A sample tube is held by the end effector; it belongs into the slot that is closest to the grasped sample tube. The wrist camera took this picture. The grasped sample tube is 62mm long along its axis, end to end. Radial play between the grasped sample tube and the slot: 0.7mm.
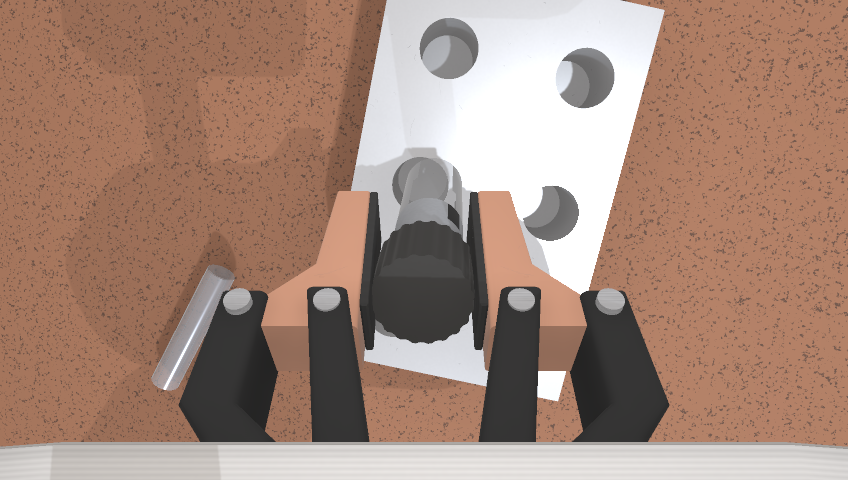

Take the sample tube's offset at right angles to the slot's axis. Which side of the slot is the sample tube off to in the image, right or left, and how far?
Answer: Right, 4.3 mm

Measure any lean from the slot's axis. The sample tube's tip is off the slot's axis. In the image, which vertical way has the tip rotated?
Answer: Up

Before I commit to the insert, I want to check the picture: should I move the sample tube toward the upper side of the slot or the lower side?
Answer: Move it toward the lower side in the picture.

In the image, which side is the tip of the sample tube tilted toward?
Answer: Right

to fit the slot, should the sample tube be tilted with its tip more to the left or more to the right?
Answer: left

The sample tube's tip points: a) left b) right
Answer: b
